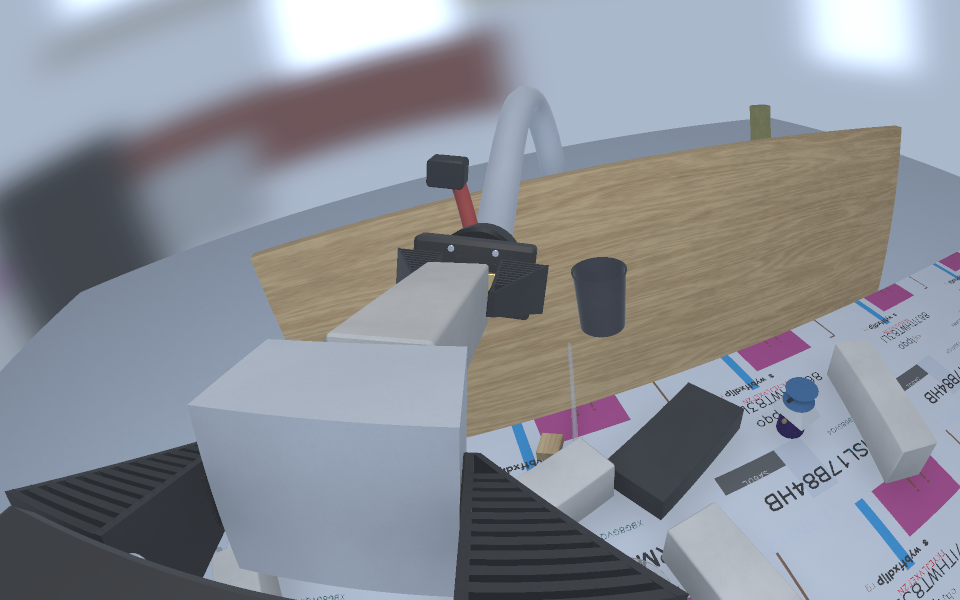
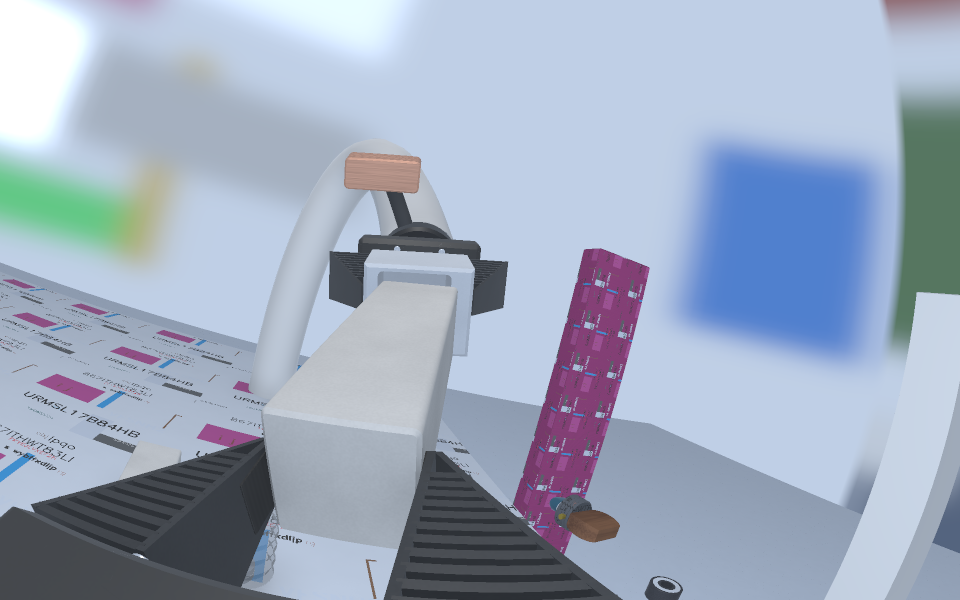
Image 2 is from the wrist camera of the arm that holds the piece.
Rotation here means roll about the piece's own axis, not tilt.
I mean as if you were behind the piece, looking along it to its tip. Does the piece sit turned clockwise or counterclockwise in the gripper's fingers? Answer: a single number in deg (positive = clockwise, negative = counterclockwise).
+4
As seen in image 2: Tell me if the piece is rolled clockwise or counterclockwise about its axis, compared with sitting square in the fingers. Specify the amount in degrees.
4° clockwise
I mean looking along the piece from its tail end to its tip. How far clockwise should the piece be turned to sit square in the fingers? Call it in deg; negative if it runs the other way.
-4
